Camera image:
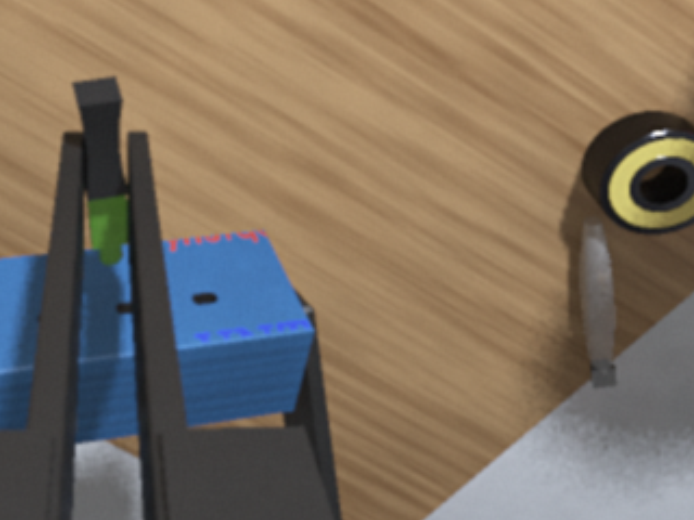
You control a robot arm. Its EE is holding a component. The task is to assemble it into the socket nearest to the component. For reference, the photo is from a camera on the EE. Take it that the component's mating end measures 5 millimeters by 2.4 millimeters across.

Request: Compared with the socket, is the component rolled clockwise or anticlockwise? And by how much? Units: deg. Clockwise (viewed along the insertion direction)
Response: Hard to tell from this view: probably between 18.0° clockwise and 11.0° anticlockwise. A closer look or another angle would help.
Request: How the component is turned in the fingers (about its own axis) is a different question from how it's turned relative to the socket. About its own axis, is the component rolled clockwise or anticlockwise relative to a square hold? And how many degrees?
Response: Unclear from this view: probably between 7.0° clockwise and 22.0° anticlockwise. A closer look or another angle would help.
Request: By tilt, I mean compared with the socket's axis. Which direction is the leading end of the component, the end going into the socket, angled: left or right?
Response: right
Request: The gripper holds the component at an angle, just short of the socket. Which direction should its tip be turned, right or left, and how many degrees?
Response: Left, 6.0 degrees
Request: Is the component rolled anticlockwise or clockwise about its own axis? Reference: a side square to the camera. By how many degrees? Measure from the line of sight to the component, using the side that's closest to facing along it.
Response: Hard to tell from this view: probably between 2.0° anticlockwise and 31.0° anticlockwise. A closer look or another angle would help.
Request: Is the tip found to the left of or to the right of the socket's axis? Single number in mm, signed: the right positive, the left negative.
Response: -4
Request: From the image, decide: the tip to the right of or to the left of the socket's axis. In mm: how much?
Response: 4 mm left
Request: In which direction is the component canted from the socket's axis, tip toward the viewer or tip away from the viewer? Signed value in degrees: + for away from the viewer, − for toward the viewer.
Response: 1.3
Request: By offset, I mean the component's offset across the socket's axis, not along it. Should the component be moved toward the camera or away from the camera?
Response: away from the camera
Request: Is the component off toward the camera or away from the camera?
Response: toward the camera
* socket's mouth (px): [129, 307]
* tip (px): [111, 262]
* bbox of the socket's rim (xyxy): [116, 301, 142, 314]
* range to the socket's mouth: 18.7 cm
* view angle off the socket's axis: 41.8°
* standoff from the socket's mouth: 15 mm
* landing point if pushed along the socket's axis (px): [108, 311]
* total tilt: 6.1°
